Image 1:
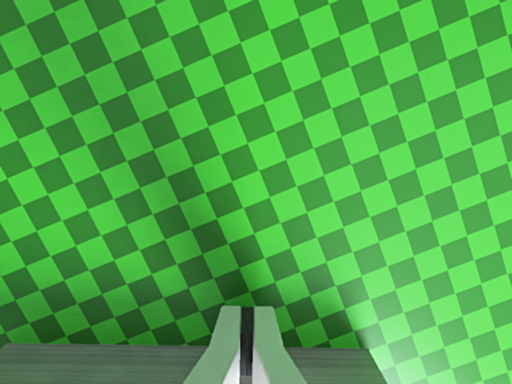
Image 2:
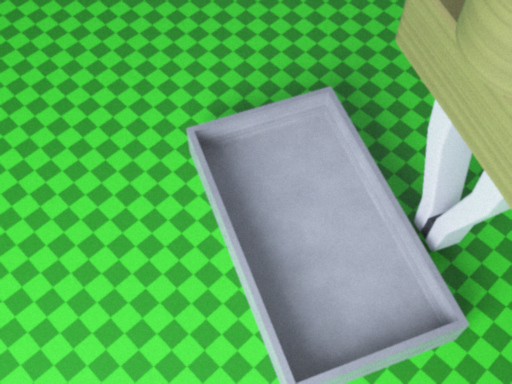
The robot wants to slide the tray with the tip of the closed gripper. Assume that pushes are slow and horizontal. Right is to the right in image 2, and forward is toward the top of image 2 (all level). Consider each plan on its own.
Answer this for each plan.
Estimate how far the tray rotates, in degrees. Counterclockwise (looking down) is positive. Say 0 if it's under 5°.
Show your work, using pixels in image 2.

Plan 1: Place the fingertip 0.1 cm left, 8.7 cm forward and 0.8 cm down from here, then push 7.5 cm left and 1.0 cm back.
Center of mass: (311, 231)
Path: (412, 124) to (303, 135)
Looking along the push, its line passes 7.5 cm right of the center of mass.
Pushing on the right turns it counterclockwise.
Answer: 17

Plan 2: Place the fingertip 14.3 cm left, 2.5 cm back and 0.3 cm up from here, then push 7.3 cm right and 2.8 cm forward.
Center of mass: (311, 231)
Path: (197, 266) to (321, 224)
Looking along the push, its line passes 0.1 cm right of the center of mass.
That leaves almost no lever to turn it.
Answer: 0

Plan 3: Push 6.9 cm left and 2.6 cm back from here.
Center of mass: (311, 231)
Path: (436, 230) to (324, 270)
Looking along the push, its line passes 2.8 cm left of the center of mass.
Pushing on the left turns it clockwise.
Answer: -22

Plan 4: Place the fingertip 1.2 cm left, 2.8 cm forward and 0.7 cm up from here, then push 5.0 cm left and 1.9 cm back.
Center of mass: (311, 231)
Path: (413, 185) to (333, 212)
Looking along the push, its line passes 0.2 cm right of the center of mass.
That leaves almost no lever to turn it.
Answer: 0

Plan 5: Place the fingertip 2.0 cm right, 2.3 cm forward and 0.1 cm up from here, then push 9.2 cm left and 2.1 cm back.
Center of mass: (311, 231)
Path: (463, 197) to (317, 226)
The line of the push goes through the center of mass.
That leaves almost no lever to turn it.
Answer: 0

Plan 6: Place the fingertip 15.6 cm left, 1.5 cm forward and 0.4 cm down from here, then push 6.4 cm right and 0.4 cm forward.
Center of mass: (311, 231)
Path: (180, 212) to (282, 206)
Looking along the push, its line passes 1.9 cm left of the center of mass.
Pushing on the left turns it clockwise.
Answer: -9
